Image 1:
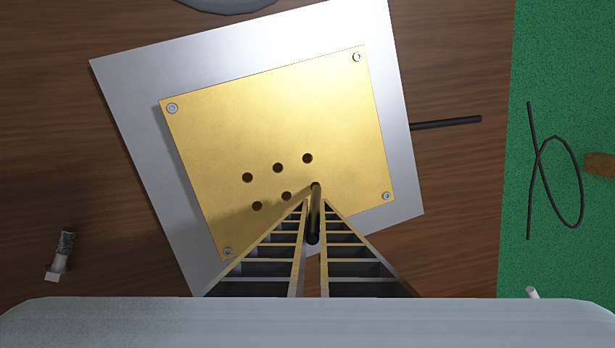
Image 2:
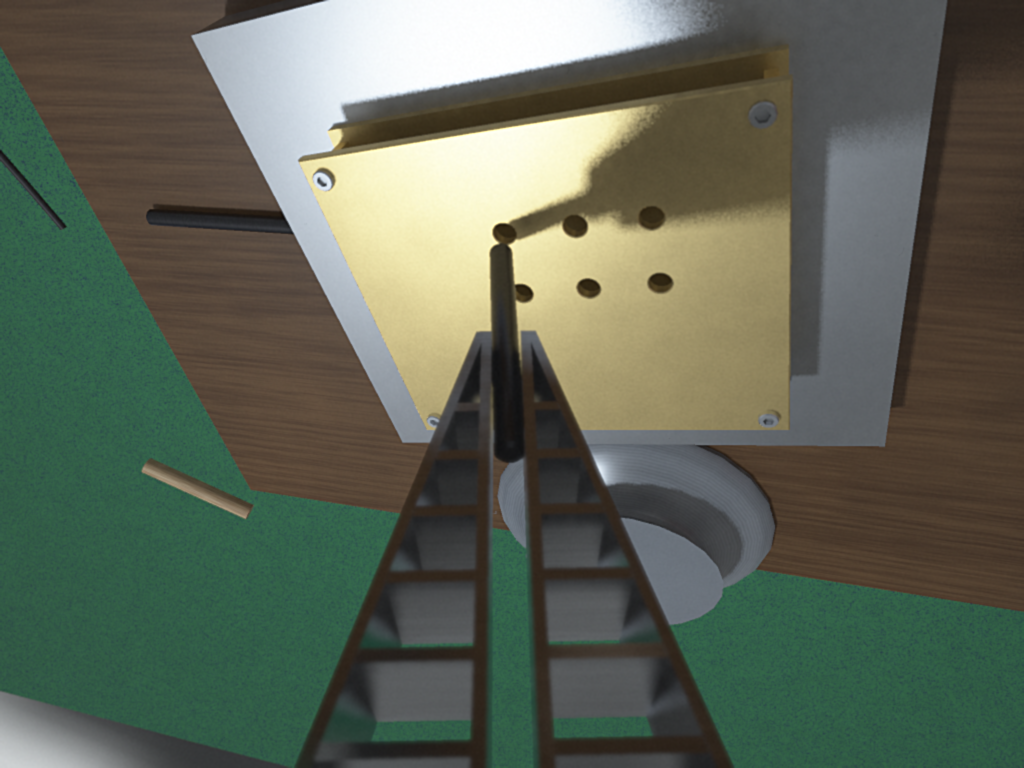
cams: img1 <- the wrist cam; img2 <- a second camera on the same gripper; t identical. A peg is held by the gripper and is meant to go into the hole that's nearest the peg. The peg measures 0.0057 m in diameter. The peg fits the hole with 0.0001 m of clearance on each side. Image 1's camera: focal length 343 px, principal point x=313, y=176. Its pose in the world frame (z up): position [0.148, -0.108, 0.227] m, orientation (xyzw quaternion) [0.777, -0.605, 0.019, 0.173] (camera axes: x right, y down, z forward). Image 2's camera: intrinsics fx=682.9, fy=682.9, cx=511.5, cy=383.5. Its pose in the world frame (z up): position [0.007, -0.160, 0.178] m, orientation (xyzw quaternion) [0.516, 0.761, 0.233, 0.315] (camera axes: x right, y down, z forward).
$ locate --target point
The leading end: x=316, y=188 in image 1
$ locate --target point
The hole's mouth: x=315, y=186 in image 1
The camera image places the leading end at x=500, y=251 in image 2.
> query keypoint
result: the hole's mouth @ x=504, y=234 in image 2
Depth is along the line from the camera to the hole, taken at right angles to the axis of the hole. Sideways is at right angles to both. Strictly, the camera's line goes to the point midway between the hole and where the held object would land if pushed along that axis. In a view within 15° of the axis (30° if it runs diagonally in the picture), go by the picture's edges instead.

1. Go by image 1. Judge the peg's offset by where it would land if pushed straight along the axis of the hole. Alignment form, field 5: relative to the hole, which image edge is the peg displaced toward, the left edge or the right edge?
Left edge

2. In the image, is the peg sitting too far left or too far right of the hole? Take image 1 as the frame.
Left

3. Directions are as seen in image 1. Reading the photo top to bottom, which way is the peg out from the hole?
Toward the top

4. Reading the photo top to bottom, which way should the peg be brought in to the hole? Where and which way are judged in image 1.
Toward the bottom

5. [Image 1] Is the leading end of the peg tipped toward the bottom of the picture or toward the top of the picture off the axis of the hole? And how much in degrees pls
Up, 1 degree

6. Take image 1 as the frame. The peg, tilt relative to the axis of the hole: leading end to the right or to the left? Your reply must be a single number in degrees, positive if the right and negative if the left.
16

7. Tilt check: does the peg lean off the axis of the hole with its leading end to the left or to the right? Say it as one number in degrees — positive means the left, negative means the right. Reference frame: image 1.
-16

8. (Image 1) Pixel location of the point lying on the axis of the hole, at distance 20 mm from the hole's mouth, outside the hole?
x=324, y=196

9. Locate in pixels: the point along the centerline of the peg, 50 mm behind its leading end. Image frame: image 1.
x=313, y=224

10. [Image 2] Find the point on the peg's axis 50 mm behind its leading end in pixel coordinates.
x=507, y=396

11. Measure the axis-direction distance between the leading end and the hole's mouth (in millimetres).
7 mm

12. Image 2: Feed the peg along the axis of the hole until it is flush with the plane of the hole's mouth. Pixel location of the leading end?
x=507, y=236

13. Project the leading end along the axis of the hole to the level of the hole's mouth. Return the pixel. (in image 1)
x=313, y=185
